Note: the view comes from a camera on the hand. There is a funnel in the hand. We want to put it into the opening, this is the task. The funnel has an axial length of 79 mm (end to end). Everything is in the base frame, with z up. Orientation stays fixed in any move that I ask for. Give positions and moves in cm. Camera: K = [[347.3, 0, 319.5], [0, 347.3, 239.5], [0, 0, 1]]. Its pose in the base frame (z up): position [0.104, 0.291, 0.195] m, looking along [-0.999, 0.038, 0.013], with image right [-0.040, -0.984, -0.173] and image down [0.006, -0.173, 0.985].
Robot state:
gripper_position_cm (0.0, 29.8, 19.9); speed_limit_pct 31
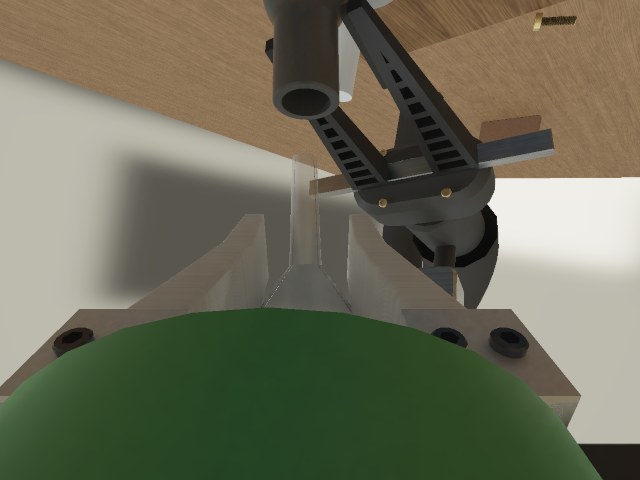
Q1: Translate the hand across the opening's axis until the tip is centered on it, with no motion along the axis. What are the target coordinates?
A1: (0.9, 29.7, 19.7)

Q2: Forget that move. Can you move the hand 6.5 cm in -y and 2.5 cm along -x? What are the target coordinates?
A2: (-2.5, 23.3, 19.9)
